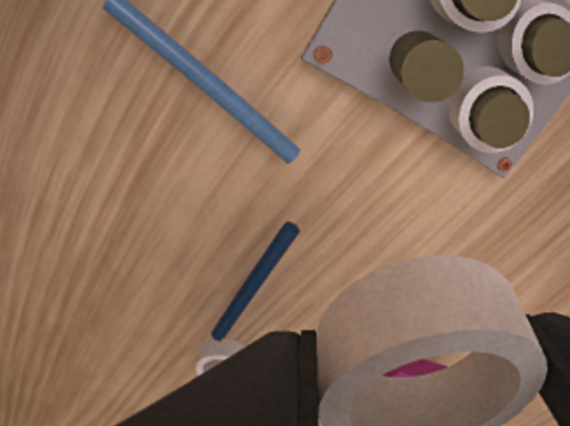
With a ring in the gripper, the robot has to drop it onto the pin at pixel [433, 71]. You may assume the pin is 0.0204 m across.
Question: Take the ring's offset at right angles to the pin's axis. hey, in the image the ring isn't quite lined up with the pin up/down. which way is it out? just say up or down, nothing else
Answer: down

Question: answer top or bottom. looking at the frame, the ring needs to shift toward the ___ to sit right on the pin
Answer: top

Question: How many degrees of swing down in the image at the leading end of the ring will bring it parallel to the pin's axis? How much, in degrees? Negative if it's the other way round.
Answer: 0

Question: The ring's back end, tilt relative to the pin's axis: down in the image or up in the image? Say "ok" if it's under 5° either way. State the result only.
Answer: ok

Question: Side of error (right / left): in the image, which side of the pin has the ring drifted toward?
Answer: Left

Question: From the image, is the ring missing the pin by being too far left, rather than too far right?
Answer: Yes
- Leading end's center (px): (419, 333)
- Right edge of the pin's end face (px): (463, 73)
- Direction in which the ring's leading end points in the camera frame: [-0.03, -0.59, 0.81]
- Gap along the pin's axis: 87 mm
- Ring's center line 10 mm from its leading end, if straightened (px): (435, 390)
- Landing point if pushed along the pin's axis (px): (349, 116)
